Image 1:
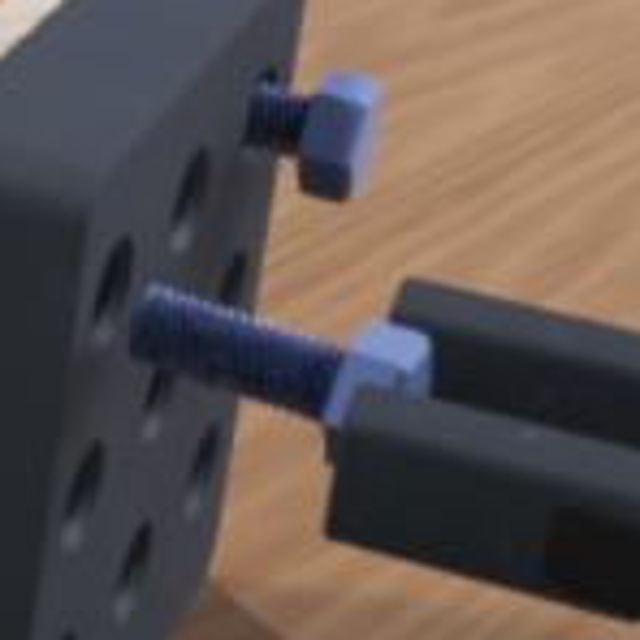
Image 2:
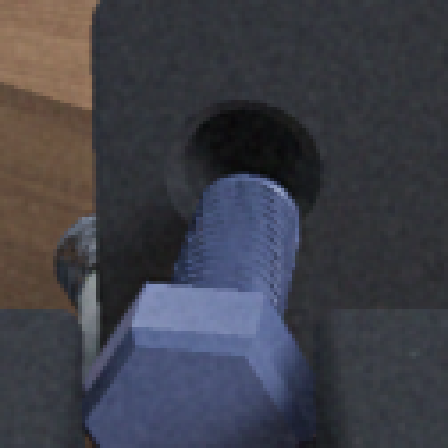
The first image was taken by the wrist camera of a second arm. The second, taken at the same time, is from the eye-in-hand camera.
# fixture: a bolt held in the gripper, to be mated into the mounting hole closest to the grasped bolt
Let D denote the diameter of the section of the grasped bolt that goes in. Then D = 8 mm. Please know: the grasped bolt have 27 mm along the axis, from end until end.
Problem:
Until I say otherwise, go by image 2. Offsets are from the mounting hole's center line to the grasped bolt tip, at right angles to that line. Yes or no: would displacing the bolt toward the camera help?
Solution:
Yes

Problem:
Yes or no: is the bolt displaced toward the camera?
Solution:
No

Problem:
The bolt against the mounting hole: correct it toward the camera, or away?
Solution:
toward the camera

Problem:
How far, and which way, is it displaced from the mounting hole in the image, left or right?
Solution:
0.6 mm right

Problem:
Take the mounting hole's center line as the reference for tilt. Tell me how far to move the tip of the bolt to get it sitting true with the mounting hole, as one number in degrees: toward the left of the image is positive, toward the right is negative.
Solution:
5°
